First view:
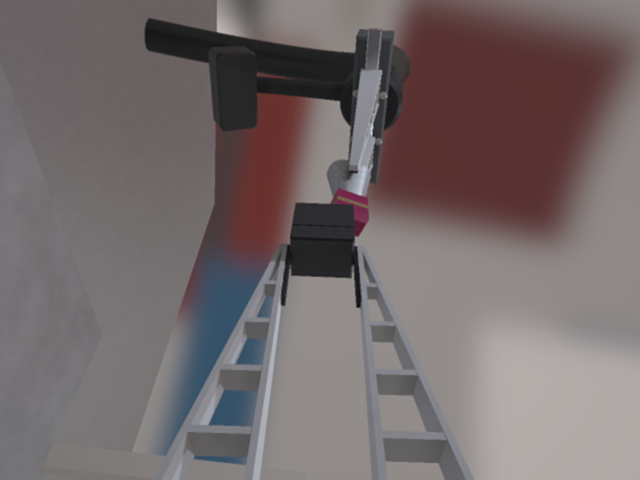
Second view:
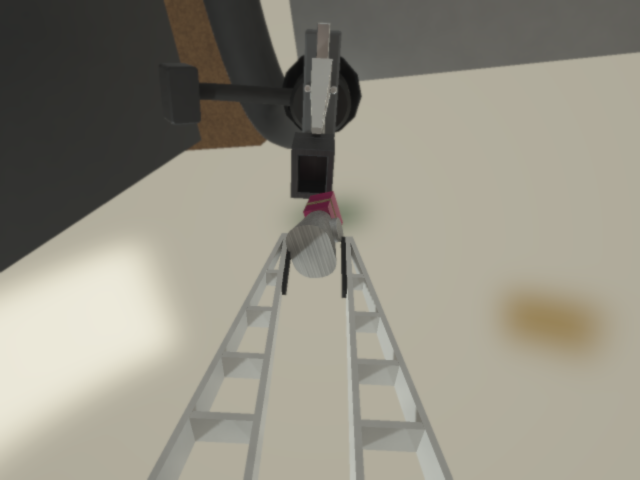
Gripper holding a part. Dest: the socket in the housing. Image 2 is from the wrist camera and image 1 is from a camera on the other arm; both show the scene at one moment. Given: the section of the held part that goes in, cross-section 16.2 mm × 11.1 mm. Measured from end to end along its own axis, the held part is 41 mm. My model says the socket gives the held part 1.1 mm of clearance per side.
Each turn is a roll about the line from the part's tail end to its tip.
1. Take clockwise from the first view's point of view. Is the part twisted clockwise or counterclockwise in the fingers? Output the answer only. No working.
Clockwise
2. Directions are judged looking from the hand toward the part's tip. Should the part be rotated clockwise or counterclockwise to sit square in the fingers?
Clockwise
